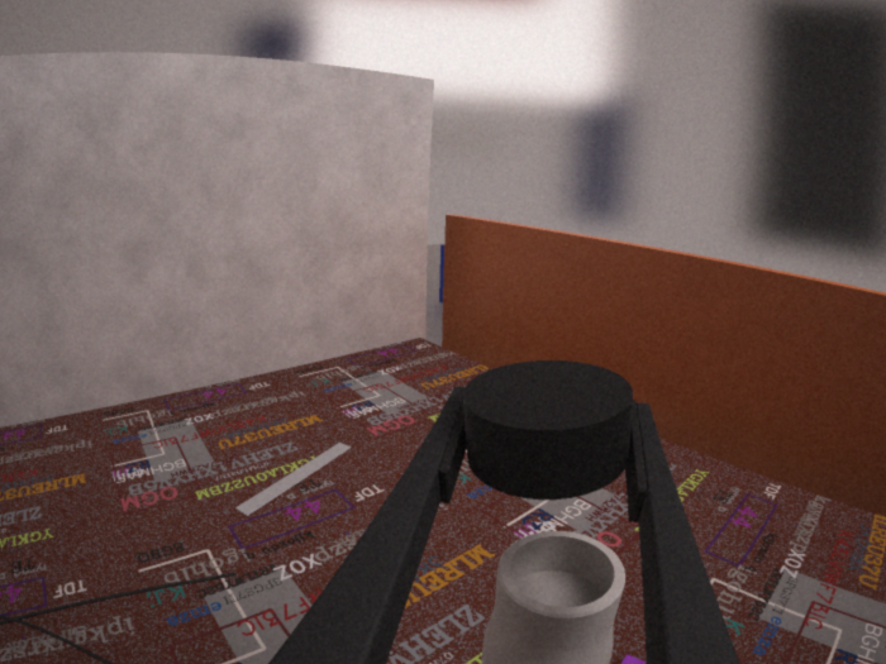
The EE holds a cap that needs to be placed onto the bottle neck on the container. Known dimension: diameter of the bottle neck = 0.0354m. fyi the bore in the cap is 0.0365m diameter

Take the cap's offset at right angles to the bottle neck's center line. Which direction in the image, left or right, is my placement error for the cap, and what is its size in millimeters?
Left, 8.0 mm
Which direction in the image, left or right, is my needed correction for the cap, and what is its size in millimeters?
Right, 8.0 mm
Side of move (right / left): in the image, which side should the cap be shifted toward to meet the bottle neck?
Right
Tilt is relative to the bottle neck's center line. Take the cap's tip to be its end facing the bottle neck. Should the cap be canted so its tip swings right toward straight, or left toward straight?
Left
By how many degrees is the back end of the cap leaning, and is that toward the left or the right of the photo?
5.2°, toward the left.
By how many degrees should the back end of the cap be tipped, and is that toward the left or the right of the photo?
5.2°, toward the right.
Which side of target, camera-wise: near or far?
Far.
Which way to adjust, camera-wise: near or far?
Near.
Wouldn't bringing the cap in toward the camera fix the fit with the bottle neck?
Yes
